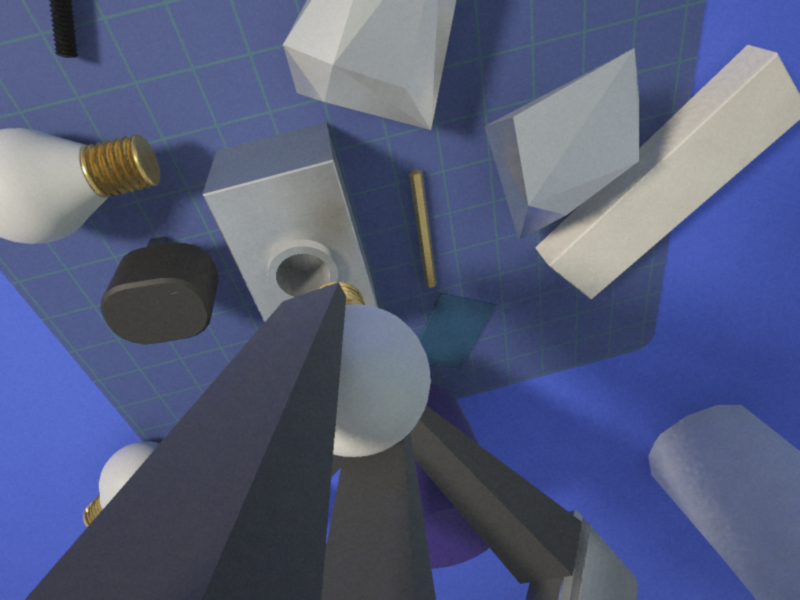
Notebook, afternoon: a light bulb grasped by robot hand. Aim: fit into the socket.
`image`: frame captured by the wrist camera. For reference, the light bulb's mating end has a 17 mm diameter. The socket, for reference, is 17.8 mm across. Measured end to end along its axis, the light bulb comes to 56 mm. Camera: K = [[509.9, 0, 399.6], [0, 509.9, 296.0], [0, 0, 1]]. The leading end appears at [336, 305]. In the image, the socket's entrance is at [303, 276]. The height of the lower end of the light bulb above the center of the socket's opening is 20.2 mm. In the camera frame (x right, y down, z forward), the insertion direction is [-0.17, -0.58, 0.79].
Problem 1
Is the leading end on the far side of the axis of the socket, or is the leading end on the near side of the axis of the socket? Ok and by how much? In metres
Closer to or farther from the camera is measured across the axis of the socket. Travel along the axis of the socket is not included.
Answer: 0.0019 m to the near side

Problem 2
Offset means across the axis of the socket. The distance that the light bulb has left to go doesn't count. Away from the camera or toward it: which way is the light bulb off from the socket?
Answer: toward

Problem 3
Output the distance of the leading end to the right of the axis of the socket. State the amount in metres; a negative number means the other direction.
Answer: 0.0097

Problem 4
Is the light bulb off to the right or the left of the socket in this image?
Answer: The right

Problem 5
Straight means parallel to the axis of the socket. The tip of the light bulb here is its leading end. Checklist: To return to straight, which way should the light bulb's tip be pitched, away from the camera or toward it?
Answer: The tip should be pitched 9° toward the camera.

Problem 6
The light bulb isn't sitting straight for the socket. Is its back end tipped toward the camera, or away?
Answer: Toward

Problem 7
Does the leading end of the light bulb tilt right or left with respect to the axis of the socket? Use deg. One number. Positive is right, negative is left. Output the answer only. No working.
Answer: -3

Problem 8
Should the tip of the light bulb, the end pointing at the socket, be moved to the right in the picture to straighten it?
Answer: Yes

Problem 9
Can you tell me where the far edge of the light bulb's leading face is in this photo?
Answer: [337, 327]

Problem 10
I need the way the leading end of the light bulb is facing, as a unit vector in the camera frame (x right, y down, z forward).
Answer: [-0.23, -0.45, 0.87]

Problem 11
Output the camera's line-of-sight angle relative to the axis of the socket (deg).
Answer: 34

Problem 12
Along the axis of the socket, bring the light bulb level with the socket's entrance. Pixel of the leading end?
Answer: [332, 269]

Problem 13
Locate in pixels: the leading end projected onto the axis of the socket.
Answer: [304, 313]

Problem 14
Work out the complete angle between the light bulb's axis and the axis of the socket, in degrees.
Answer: 9
